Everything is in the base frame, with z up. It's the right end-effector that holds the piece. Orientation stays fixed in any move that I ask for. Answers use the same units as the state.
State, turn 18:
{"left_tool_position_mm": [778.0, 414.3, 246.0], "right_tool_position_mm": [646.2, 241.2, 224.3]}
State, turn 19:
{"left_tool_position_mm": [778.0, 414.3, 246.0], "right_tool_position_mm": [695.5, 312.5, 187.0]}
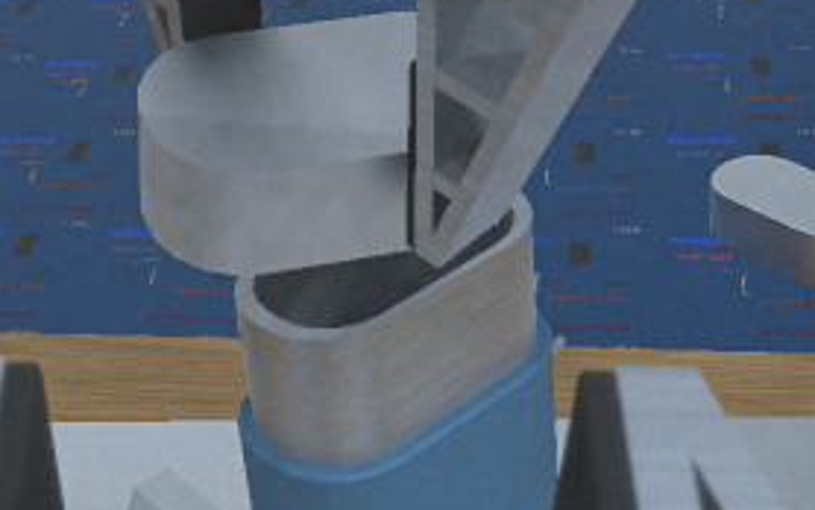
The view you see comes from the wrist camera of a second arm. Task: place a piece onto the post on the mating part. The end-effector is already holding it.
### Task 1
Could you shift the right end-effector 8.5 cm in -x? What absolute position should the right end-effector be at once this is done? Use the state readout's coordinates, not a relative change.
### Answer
[610.5, 312.5, 187.0]

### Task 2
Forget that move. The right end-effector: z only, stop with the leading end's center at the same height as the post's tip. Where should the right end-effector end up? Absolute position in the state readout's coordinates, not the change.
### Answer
[695.5, 312.5, 171.1]
